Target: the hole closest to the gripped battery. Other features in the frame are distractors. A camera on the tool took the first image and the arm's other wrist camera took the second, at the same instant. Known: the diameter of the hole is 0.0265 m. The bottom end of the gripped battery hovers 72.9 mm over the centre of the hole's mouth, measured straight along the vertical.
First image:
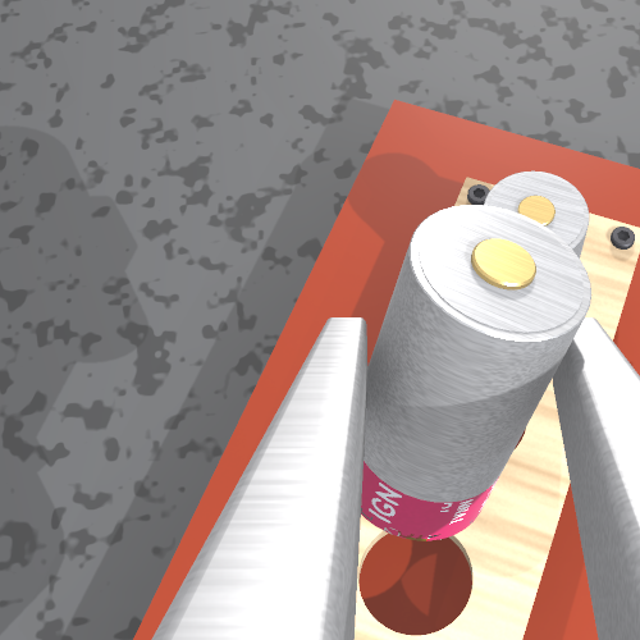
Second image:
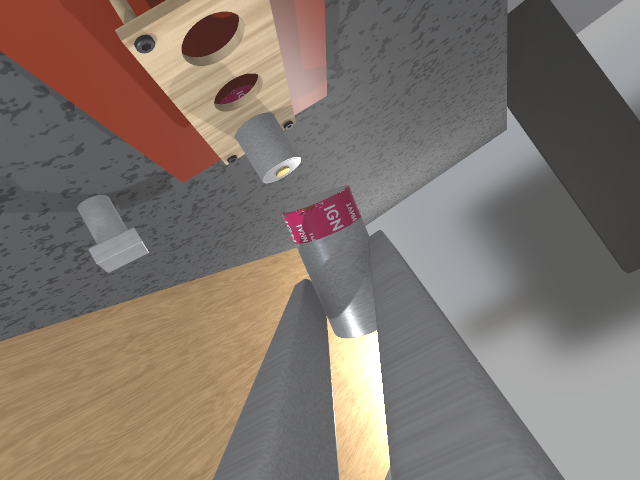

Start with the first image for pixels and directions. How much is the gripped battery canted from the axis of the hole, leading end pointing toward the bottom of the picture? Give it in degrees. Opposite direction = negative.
+14
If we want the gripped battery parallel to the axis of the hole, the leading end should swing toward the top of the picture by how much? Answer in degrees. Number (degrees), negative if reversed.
+14
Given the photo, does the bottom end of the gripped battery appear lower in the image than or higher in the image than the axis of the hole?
Lower
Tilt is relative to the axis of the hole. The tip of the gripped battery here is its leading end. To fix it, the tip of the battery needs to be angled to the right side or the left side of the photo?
It needs to be angled to the right side.
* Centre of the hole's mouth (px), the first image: [415, 576]
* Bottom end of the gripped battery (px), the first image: [412, 474]
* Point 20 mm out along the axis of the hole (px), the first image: [416, 551]
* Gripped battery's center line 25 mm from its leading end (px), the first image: [452, 381]
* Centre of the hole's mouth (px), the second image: [214, 40]
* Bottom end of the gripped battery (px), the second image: [315, 198]
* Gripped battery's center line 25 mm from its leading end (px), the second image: [341, 261]
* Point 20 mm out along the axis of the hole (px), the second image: [240, 82]
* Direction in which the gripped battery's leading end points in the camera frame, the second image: [-0.38, -0.90, -0.21]
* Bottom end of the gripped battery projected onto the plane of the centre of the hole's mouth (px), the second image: [212, 36]
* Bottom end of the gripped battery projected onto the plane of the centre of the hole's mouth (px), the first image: [411, 586]
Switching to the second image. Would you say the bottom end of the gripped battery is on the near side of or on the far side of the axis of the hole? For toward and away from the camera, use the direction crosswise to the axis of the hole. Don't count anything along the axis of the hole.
Near side
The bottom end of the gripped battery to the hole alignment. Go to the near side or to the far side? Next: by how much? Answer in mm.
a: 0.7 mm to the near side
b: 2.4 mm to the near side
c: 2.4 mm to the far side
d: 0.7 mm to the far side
c
